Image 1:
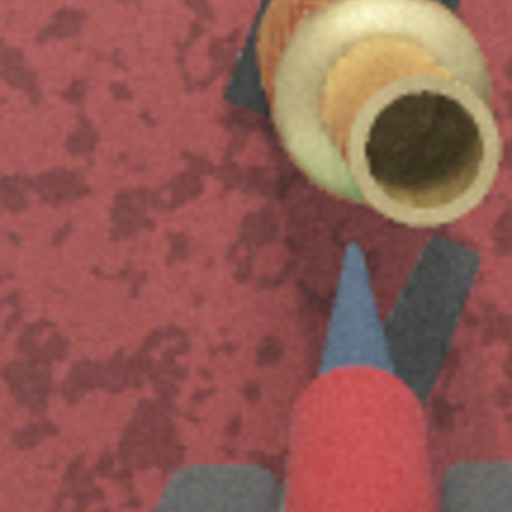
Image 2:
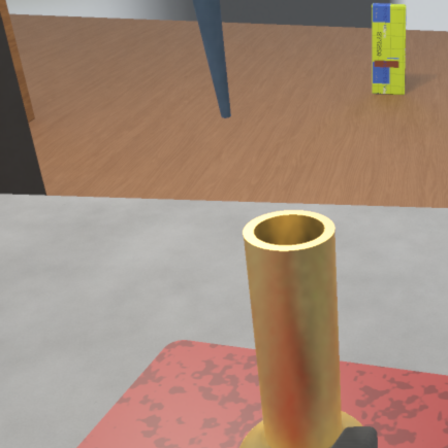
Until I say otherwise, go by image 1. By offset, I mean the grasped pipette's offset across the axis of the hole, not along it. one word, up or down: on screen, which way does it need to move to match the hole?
up
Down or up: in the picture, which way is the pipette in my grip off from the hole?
down
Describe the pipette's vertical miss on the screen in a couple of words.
Too far down
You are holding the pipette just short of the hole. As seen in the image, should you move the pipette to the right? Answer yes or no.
Yes
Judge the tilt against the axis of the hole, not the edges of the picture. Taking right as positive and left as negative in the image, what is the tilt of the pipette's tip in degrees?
3.6°
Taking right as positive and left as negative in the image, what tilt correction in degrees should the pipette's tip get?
-3.6°
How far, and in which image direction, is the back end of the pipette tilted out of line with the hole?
3.6° to the left
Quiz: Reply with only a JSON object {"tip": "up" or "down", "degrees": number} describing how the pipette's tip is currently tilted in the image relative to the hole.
{"tip": "up", "degrees": 5.8}
